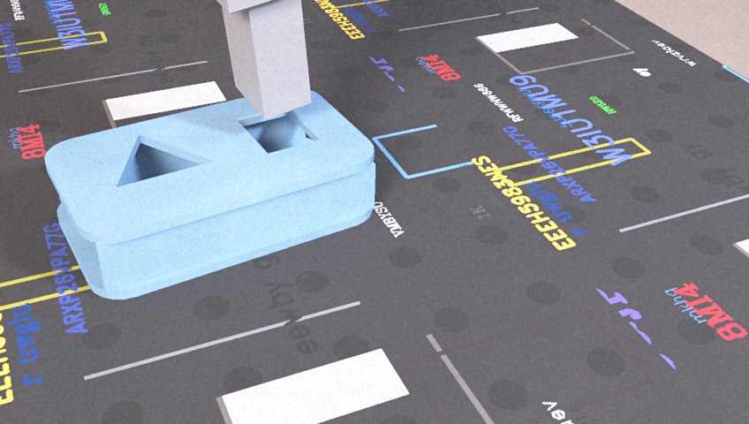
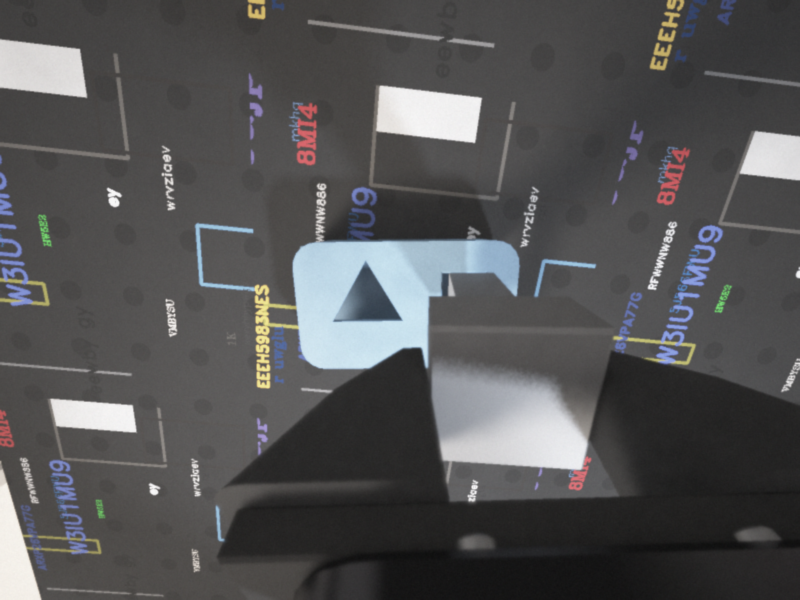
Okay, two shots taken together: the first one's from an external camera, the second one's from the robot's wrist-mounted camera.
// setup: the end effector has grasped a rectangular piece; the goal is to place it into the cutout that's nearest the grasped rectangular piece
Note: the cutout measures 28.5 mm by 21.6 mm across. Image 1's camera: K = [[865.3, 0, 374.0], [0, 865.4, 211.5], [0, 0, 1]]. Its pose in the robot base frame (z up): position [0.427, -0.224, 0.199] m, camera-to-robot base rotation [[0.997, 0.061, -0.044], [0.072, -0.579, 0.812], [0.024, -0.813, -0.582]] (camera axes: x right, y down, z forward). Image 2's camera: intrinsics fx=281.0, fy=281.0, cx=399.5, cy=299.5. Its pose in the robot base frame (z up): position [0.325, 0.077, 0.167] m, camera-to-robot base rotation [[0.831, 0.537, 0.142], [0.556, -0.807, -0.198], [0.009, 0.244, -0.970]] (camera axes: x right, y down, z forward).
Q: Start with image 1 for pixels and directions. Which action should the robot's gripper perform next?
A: Tilt the rectangular piece's tail end 4.1 degrees to the right and 6.9 degrees further from the camera, pivoting on its tip. Move the rectangular piece 1.4 mm to the right and 3.0 mm nearer to the camera. Then guide it straight in.

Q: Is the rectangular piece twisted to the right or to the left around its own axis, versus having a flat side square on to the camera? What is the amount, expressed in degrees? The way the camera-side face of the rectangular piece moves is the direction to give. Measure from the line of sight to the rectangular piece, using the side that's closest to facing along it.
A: 21.8 degrees right

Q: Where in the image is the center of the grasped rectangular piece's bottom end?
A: (273, 95)

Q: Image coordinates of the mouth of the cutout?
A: (278, 128)

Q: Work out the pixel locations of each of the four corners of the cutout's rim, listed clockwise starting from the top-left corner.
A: (238, 119), (287, 106), (319, 138), (268, 152)

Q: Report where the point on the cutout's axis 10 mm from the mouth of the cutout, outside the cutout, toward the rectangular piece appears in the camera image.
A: (277, 106)

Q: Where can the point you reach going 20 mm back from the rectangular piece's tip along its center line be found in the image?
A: (266, 51)

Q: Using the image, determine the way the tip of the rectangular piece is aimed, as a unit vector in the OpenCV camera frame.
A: [0.03, 0.73, 0.68]

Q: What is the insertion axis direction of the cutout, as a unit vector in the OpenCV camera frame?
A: [-0.02, 0.81, 0.58]

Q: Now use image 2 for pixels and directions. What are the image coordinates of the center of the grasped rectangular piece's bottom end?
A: (469, 300)

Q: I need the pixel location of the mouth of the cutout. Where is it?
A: (463, 300)

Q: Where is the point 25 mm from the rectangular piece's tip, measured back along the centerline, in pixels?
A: (478, 321)

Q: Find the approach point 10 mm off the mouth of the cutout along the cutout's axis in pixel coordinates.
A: (467, 305)

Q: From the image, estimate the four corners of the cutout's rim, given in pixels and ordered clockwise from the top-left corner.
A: (442, 273), (486, 272), (482, 326), (441, 327)

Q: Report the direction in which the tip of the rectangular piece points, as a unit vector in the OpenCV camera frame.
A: [0.10, -0.32, 0.94]

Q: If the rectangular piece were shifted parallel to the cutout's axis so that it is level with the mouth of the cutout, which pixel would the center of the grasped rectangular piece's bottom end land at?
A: (463, 294)

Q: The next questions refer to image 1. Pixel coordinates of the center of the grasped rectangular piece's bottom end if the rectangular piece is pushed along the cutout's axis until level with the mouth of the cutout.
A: (274, 124)
